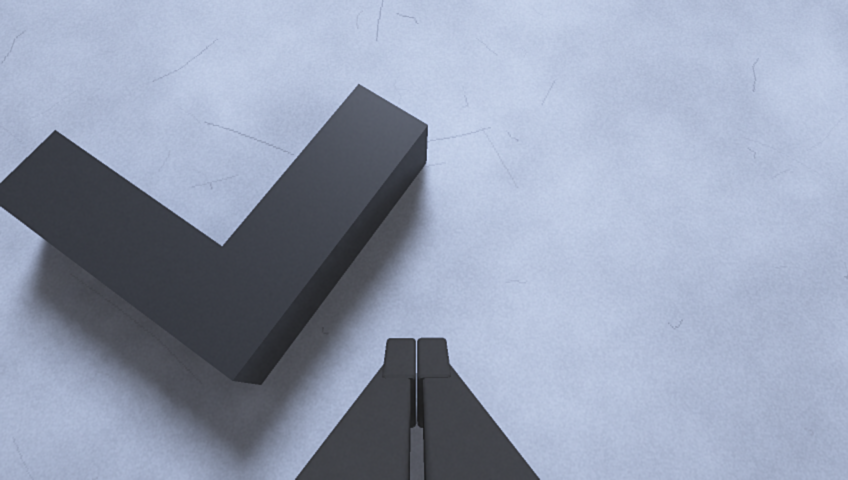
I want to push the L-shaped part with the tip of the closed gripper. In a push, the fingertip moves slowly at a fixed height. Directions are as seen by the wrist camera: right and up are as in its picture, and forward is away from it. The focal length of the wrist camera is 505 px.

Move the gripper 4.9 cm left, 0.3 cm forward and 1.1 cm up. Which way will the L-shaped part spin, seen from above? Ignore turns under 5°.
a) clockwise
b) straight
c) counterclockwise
a
